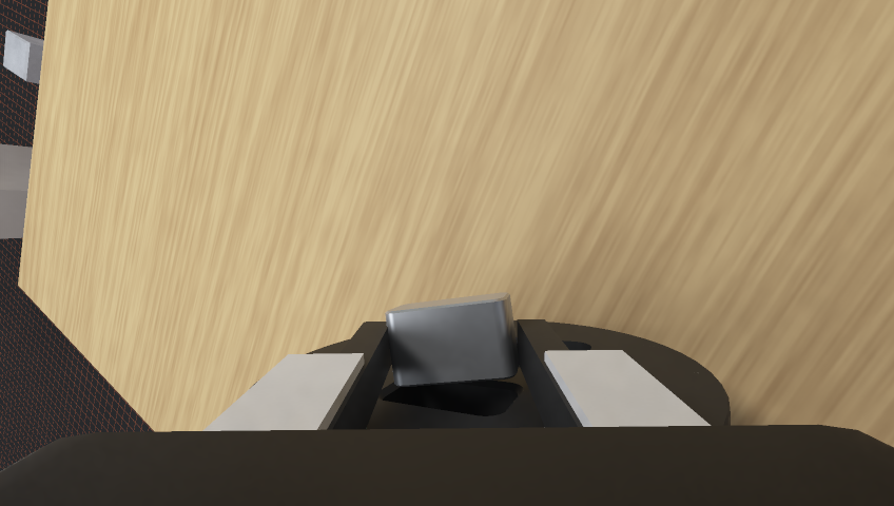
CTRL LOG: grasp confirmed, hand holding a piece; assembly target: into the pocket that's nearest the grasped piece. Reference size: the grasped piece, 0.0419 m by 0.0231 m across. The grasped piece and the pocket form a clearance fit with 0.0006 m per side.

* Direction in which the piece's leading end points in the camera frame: [0.14, 0.99, -0.02]
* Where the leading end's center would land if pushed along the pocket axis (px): (459, 385)
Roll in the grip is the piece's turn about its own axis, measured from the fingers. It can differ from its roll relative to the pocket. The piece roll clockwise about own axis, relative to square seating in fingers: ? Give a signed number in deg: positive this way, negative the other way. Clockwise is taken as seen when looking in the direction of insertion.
12
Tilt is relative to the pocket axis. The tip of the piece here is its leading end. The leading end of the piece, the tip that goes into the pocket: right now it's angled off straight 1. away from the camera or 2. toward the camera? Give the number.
2
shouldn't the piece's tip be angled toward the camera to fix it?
no
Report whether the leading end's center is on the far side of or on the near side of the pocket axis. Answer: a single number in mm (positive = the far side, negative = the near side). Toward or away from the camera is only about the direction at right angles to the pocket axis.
5.0
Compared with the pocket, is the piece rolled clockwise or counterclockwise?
Counterclockwise
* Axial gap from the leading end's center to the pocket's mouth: 4.0 mm
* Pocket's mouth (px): (449, 391)
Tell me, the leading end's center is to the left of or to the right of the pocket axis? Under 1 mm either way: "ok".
Right
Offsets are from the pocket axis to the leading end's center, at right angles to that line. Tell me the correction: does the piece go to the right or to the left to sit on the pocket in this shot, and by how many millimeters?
To the left, 3.6 millimeters
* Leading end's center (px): (458, 374)
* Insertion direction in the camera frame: [0.06, 1.00, 0.06]
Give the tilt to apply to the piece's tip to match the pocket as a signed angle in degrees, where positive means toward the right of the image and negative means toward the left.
-4°
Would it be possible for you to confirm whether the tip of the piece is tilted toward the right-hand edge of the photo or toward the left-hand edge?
It is tilted toward the right-hand edge.
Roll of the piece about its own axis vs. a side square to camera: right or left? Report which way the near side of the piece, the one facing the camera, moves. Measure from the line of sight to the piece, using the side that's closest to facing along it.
Left
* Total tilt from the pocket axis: 7°
